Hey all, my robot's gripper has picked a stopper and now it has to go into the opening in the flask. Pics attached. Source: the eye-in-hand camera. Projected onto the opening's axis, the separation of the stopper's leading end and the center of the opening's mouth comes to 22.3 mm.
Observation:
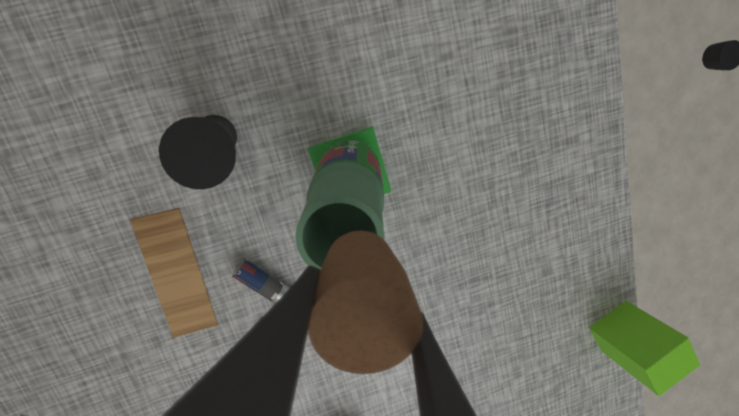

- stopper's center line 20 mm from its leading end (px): x=362, y=289
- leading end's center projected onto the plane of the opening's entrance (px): x=360, y=237
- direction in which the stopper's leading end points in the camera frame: [-0.06, -0.35, 0.93]
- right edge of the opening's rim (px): x=377, y=241
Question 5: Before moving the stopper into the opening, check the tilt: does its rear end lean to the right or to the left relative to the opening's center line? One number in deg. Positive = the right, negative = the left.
4
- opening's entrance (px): x=340, y=238
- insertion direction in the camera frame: [-0.01, -0.32, 0.95]
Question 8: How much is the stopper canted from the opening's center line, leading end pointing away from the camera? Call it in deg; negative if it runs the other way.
-1
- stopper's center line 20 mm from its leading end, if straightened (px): x=358, y=288
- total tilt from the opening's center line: 4 degrees
